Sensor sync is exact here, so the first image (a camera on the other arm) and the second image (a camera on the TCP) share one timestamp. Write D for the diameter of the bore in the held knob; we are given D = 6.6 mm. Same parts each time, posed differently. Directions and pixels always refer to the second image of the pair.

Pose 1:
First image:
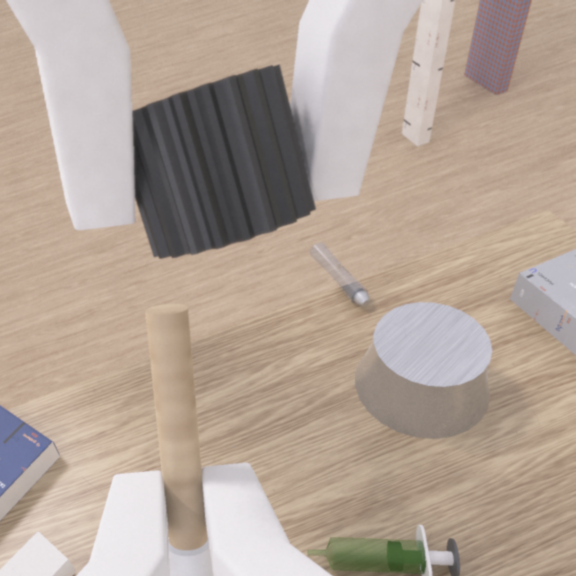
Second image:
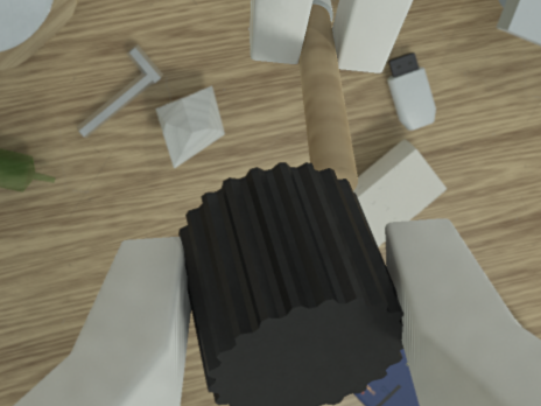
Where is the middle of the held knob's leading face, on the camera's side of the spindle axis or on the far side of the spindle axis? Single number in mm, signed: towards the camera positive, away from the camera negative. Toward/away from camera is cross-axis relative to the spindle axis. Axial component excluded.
+5.0
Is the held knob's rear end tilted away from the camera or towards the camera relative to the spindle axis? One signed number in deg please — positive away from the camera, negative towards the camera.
+4.3
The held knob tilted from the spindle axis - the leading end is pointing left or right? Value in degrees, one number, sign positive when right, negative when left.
-11.2
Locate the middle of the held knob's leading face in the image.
(269, 225)
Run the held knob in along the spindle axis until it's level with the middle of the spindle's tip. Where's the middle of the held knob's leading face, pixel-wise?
(265, 163)
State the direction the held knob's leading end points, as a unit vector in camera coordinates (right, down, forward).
[-0.22, -0.63, 0.74]

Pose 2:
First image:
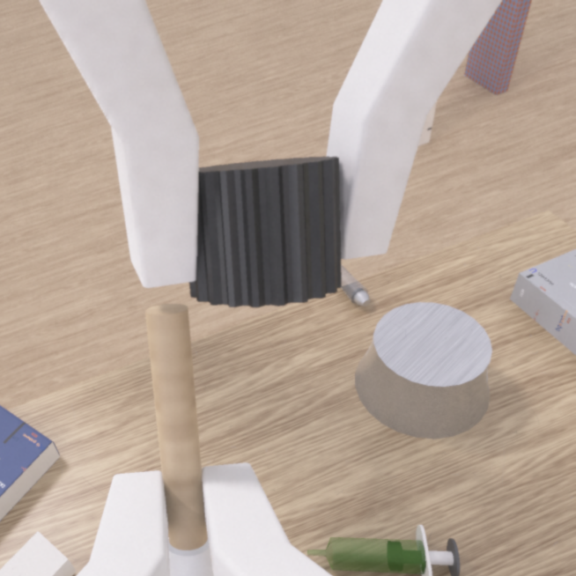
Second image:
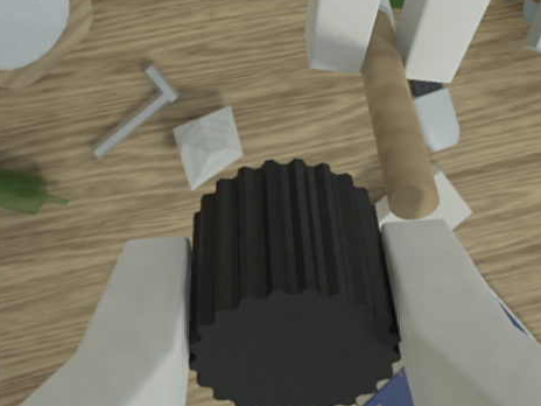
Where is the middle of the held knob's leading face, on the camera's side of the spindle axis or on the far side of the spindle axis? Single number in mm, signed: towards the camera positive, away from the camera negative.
-0.5
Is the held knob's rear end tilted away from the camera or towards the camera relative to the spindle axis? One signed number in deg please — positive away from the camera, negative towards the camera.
0.0
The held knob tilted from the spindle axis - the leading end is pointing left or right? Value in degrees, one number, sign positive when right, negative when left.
0.0
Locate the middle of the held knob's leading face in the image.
(284, 225)
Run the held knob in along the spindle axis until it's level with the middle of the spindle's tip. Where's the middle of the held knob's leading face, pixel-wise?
(284, 223)
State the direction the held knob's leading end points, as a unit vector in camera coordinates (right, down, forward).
[-0.02, -0.58, 0.81]

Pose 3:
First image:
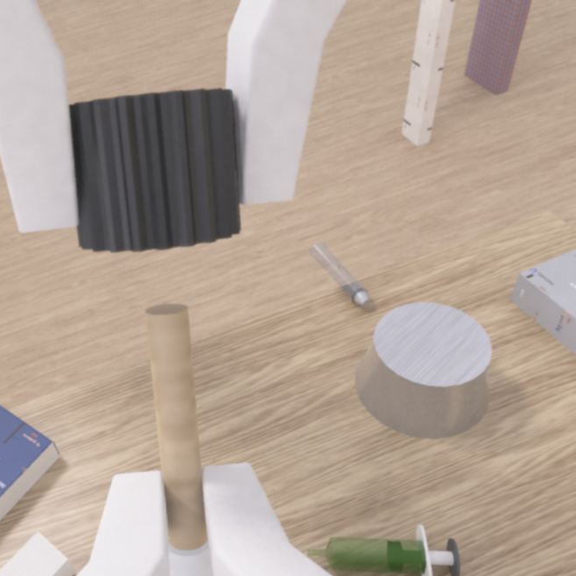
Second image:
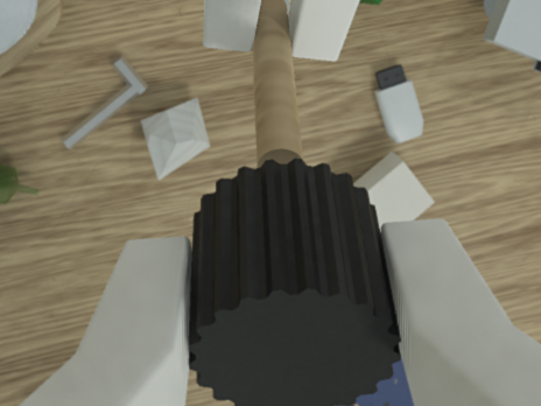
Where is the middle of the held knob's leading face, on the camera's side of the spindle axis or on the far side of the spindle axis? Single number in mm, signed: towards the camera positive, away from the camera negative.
0.0
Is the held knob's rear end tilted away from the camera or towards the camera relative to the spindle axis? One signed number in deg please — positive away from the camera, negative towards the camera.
0.0
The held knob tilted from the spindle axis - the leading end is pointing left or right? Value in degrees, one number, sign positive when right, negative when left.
0.0
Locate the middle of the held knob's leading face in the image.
(284, 225)
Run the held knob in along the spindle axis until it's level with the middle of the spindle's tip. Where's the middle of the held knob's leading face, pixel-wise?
(280, 166)
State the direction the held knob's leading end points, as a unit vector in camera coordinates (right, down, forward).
[-0.02, -0.58, 0.81]

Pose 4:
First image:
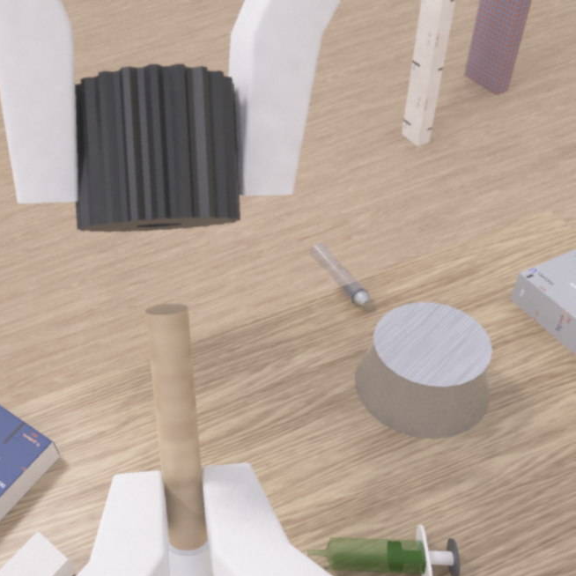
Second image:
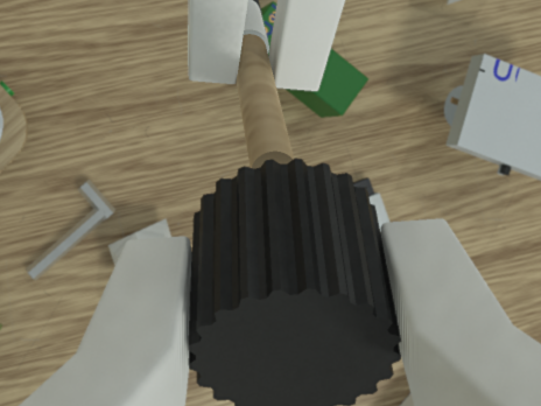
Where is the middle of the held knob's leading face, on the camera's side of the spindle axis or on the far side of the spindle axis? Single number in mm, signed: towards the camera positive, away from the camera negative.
0.0
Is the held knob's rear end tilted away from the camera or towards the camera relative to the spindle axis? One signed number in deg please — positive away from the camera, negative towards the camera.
+9.8
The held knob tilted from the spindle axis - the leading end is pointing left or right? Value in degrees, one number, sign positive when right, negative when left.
+5.6
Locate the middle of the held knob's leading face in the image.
(284, 225)
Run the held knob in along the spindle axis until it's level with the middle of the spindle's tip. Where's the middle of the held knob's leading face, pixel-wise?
(273, 170)
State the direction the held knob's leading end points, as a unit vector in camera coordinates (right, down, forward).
[-0.02, -0.58, 0.81]
